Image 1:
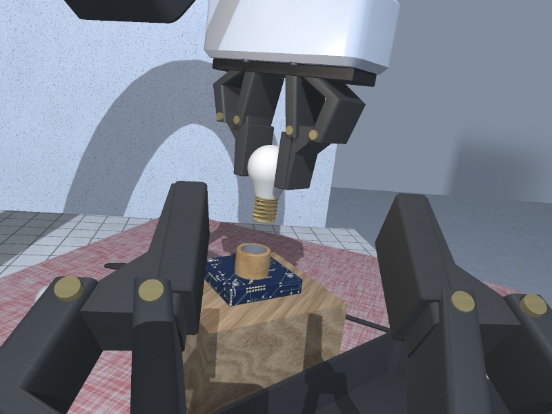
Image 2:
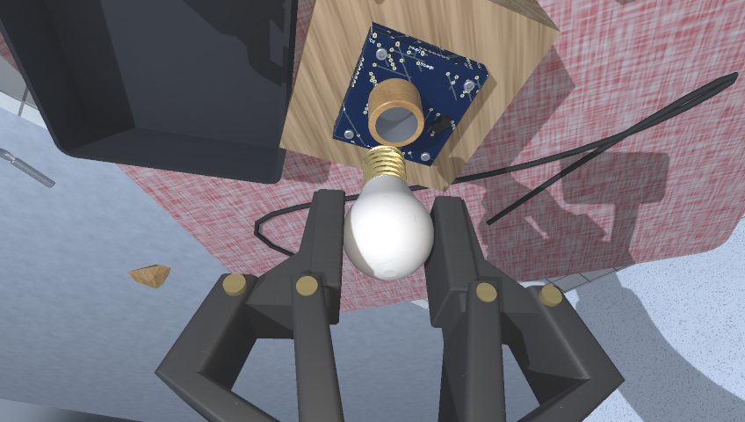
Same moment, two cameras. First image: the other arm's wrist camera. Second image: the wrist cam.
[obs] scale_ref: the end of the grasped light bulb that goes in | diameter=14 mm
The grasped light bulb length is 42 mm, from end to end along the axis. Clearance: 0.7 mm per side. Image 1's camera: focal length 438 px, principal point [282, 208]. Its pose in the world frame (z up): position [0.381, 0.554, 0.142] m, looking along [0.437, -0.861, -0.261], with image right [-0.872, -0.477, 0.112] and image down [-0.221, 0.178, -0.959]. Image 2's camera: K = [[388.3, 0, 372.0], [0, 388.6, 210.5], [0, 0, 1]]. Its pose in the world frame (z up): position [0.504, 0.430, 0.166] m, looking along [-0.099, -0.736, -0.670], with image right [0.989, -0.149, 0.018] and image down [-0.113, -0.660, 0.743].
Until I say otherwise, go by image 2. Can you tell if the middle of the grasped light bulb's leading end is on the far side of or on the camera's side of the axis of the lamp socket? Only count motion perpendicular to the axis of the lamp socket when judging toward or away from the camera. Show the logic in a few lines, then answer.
Image 2: leading end at [383, 160], lamp socket at [396, 125]
Image 1: leading end at [263, 219], lamp socket at [253, 248]
Let g be the gap along the axis, d the offset away from image 2's camera, and s the offset to the right in image 2
s ≈ -5.3 mm
In image 2 it looks 10.4 mm out along the axis: 0.59 g + 0.81 d + 0.03 s = 10.4
In image 1 it looks 16.9 mm out along the axis: 0.93 g + 0.3 d + 0.19 s = 16.9
Solving: g = 19.7 mm, d = -1.3 mm
Final answer: camera's side
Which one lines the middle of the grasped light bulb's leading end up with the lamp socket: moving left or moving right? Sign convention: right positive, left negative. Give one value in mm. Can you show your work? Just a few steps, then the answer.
Leading end at [383, 160], lamp socket at [396, 125]
Gap along the axis ≈ 19.5 mm
Pushed straight in, it lands at [381, 124]
Its miss has a component of 14.7 px left
Scale that way ≈ 2.79 px/mm
Offset = 14.7 / 2.79 = 5.3 mm
Final answer: 5.3
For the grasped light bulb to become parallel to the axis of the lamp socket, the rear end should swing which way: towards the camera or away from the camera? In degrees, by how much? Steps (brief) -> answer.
If it were straight, the grasped light bulb would be seen about 41° from end-on
It's seen about 43° from end-on
Its rear end leans 43 - 41 = 2° away from the camera, so its leading end points towards the camera
Final answer: towards, 2°
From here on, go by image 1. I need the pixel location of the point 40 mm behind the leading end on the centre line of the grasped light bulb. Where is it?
[272, 149]
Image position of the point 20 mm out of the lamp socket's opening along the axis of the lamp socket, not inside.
[257, 216]
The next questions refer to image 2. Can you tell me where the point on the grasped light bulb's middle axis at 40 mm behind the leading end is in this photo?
[389, 265]
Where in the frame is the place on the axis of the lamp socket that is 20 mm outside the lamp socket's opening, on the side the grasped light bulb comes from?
[400, 162]
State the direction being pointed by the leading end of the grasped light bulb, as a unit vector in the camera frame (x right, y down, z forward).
[-0.02, -0.77, 0.64]
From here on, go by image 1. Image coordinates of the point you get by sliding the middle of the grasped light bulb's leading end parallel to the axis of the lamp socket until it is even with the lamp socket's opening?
[260, 251]
